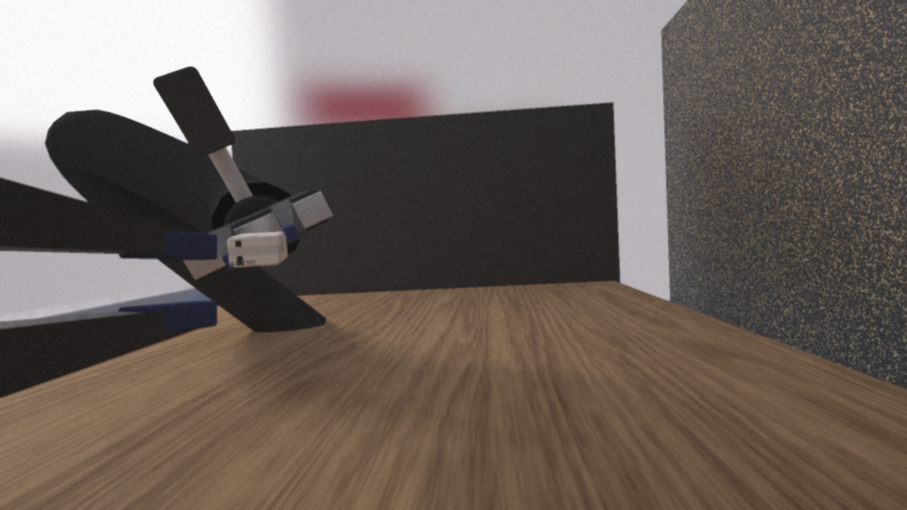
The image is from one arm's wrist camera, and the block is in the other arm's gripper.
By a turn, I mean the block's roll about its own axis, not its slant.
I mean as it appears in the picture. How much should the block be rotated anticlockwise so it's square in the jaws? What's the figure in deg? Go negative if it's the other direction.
23
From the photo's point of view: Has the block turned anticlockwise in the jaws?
No
